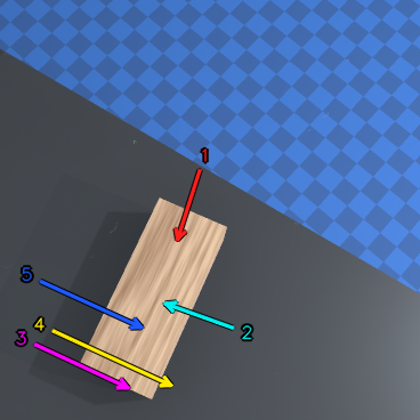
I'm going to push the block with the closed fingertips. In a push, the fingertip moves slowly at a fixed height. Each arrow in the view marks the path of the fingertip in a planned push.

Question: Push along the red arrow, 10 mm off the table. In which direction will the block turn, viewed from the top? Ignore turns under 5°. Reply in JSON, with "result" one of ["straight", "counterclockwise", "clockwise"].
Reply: {"result": "straight"}
